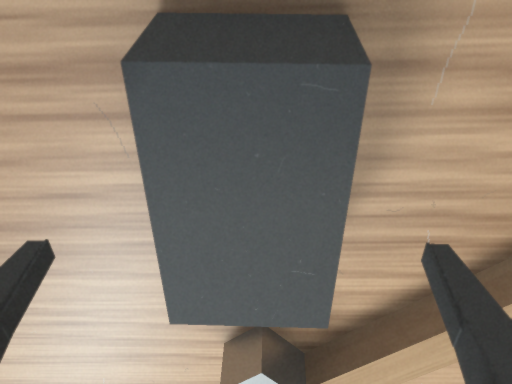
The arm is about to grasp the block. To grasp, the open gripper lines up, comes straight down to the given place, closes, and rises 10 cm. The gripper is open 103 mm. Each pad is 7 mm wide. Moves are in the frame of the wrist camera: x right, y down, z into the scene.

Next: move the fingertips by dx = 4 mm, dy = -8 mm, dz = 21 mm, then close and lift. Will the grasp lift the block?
Yes

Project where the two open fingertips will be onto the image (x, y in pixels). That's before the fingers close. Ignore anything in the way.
(94, 215) and (411, 217)

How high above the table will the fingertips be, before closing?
41 mm

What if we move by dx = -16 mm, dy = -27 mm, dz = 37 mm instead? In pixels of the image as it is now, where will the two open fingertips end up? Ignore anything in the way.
(55, 161) and (339, 161)

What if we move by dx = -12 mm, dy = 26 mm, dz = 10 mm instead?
(28, 329) and (369, 334)

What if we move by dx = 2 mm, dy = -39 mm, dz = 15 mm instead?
(81, 119) and (412, 119)
